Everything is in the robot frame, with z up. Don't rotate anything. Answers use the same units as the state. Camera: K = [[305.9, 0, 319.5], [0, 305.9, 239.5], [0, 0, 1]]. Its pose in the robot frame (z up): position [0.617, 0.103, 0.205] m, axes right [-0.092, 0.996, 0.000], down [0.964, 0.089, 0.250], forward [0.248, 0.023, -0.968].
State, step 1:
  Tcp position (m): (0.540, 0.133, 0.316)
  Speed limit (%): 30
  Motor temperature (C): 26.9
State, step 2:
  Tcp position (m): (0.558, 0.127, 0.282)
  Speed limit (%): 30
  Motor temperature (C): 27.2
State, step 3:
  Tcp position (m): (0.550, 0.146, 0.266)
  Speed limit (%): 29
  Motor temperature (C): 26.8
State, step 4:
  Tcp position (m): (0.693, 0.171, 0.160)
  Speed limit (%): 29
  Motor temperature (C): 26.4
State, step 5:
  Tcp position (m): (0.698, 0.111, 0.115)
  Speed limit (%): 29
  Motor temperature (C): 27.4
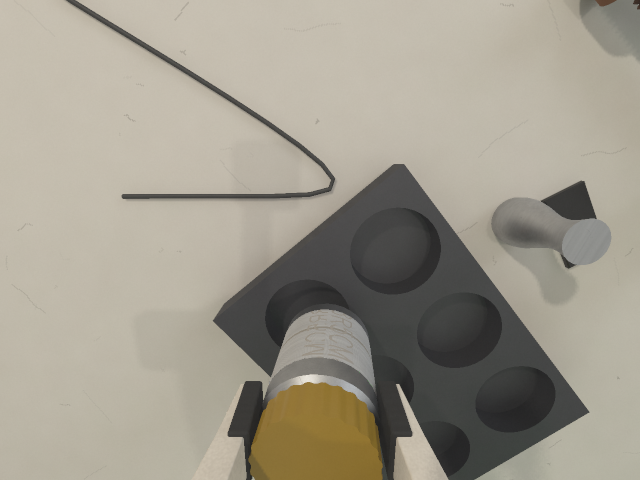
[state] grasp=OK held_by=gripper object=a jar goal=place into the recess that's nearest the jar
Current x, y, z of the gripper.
(0.698, 0.111, 0.115)
